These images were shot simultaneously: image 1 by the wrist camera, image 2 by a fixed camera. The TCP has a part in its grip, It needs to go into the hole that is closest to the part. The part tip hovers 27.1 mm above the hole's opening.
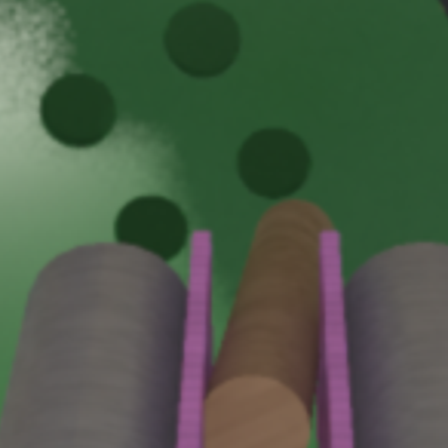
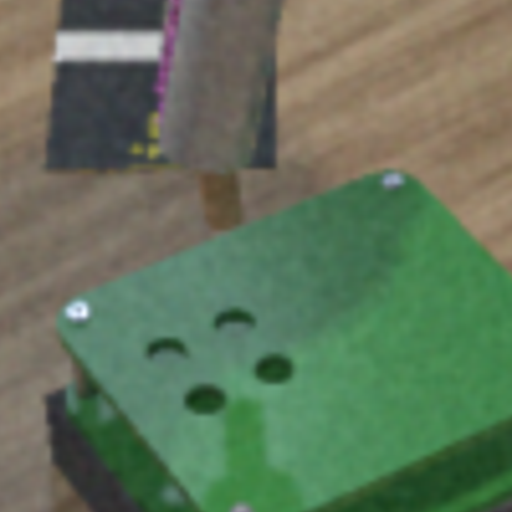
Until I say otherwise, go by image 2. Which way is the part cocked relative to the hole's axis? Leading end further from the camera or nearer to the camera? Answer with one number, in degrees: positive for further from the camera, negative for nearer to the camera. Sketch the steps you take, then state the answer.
If it were straight, the part would be seen about 48° from end-on
It's seen about 44° from end-on
Its back end leans 48 - 44 = 4° nearer to the camera, so its leading end points further from the camera
Answer: 4
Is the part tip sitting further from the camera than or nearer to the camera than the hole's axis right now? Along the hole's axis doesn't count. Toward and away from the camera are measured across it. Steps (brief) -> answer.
Image 2: leading end at [224, 217], hole at [234, 322]
Image 1: leading end at [295, 238], hole at [273, 164]
Let g be the gap along the axis, d the offset away from image 2's camera, and s the offset to the right in image 2
s ≈ -0.7 mm
In image 2 it looks 20.8 mm out along the axis: 0.72 g + 0.7 d = 20.8
In image 1 it looks 2.0 mm across the axis (right is positive): 1.0 d + 0.01 s = 2.0
Solving: g = 26.9 mm, d = 2.0 mm
Answer: Further
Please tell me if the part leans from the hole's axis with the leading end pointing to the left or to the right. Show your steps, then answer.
Leading end at [224, 217]
10 mm back along its center line: [218, 181]
If it were straight, that would be at [222, 179]
The difference has a component of 3.9 px to the left
At about 5.17 px/mm, that's 3.9 / 5.17 = 0.8 mm
Its back end leans asin(0.8 / 10) = 5° that way, so its leading end points to the right
Answer: Right
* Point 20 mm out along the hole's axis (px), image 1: [274, 222]
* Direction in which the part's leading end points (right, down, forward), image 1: [0.09, -0.31, 0.95]
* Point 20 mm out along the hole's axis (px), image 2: [229, 250]
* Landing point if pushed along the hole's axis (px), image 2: [230, 316]
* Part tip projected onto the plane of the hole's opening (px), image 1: [291, 158]
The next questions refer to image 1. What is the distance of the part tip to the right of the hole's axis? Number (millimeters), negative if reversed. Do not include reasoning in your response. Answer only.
2.0
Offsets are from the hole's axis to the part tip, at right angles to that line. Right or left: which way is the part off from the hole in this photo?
It's off to the right.
